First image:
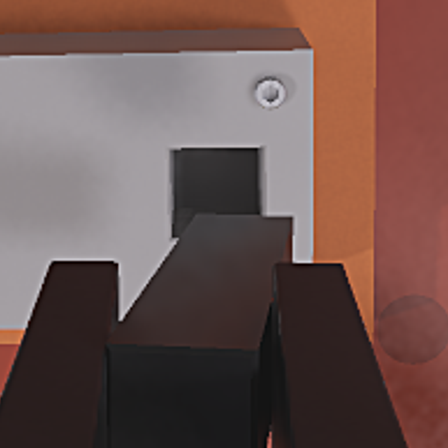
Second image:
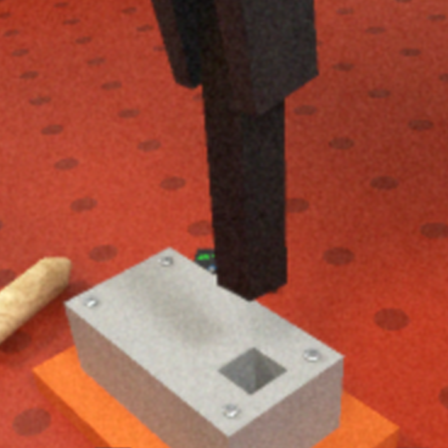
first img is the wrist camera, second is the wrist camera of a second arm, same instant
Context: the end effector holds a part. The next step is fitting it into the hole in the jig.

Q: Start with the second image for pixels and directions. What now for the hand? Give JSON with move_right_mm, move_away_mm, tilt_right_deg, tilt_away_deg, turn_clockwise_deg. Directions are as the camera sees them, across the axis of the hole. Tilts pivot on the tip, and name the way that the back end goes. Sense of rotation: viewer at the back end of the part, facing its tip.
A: {"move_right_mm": -0.8, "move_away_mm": 3.1, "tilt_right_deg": 0, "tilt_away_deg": -8, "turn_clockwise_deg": -1}
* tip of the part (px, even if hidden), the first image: [244, 261]
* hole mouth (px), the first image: [216, 193]
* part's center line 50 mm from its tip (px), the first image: [195, 385]
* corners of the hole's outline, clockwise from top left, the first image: [169, 149], [263, 147], [263, 238], [171, 238]
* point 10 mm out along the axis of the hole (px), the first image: [217, 212]
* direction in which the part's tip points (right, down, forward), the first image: [0.19, -0.11, 0.98]
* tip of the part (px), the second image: [251, 286]
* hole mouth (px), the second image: [252, 369]
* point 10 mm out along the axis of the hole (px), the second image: [250, 337]
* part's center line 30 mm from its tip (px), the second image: [245, 148]
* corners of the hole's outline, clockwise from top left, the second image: [217, 369], [253, 345], [288, 369], [250, 394]
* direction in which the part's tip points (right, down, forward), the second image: [0.08, 0.81, 0.58]
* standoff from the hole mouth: 2.71 cm
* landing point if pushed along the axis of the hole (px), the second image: [256, 377]
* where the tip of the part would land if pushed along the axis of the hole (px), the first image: [238, 203]

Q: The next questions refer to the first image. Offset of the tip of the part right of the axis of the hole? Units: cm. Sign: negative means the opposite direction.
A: 0.29

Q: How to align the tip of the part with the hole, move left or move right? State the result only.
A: left
